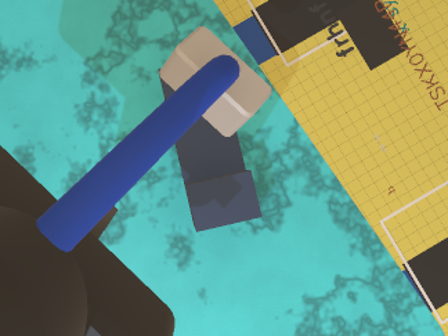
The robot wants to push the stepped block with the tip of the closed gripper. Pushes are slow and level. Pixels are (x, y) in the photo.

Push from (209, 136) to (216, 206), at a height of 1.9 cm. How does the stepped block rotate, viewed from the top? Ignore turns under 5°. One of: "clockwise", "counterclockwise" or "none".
none
